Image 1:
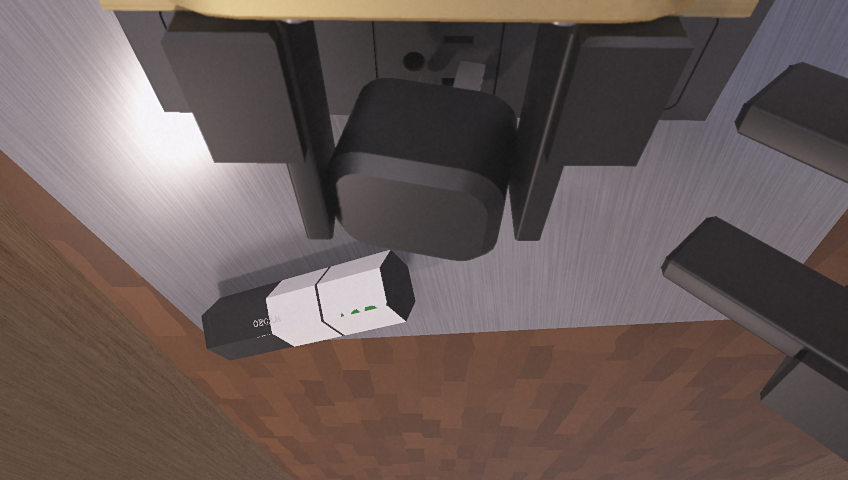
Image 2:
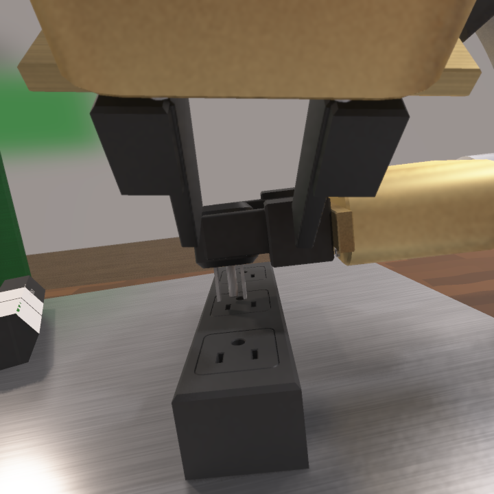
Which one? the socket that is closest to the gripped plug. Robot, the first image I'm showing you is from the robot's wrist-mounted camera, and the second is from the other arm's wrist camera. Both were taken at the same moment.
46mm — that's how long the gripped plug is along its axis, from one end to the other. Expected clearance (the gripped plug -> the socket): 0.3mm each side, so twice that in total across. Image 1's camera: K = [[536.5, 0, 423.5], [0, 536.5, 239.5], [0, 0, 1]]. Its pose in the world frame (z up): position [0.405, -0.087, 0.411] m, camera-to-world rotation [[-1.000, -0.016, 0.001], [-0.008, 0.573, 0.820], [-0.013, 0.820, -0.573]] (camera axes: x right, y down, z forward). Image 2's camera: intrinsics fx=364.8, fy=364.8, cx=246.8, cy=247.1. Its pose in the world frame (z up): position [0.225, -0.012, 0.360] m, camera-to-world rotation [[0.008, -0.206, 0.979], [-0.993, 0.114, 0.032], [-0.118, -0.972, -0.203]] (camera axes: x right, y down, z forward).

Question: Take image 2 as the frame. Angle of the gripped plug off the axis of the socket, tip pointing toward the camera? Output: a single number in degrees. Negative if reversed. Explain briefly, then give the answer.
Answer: If it were straight, the gripped plug would be seen about 71° from end-on
It's seen about 82° from end-on
Its back end leans 82 - 71 = 11° away from the camera, so its tip points toward the camera
=> 11
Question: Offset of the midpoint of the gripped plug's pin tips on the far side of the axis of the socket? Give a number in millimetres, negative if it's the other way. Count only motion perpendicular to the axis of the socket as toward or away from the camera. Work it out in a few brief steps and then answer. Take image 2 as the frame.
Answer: Image 2: tip at (233, 298), socket at (241, 301)
Image 1: tip at (451, 82), socket at (437, 61)
Let g be the gap along the axis, d the offset away from image 2's camera, and s the offset to the right in image 2
s ≈ -3.7 mm
In image 2 it looks 2.2 mm out along the axis: 0.94 g + 0.34 d = 2.2
In image 1 it looks 3.6 mm across the axis (right is positive): -1.0 d - 0.05 s = 3.6
Solving: g = 3.6 mm, d = -3.4 mm
=> -3.4
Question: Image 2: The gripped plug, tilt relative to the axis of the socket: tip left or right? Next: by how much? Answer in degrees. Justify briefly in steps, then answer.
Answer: Tip at (233, 298)
30 mm back along its center line: (226, 239)
If it were straight, that would be at (225, 240)
The difference has a component of 1.1 px right
At about 2.03 px/mm, that's 1.1 / 2.03 = 0.5 mm
Its back end leans asin(0.5 / 30) = 1° that way, so its tip points left
=> left, 1°
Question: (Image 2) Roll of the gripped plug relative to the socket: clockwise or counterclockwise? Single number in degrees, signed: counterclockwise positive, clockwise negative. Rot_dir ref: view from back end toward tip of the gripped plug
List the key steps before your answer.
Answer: Across its tip, its midline runs from (219, 300) to (247, 297)
Matched to the socket, that would run from (219, 300) to (247, 297)
So it's rolled about 0°
=> 0
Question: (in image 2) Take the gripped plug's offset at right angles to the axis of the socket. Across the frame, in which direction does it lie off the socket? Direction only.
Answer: left
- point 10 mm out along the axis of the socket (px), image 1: (437, 87)
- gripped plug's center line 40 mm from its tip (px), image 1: (417, 199)
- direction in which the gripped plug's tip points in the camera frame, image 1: [0.21, -0.80, 0.56]
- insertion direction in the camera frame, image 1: [0.01, -0.82, 0.57]
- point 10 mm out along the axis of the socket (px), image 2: (238, 283)
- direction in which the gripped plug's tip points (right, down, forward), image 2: [0.11, 0.99, 0.00]
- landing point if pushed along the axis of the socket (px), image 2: (234, 305)
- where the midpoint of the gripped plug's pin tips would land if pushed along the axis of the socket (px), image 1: (451, 73)
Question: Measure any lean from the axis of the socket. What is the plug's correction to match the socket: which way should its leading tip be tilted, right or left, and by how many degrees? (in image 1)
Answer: Left, 12 degrees
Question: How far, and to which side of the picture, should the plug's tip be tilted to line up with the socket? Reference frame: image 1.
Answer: 12° to the left
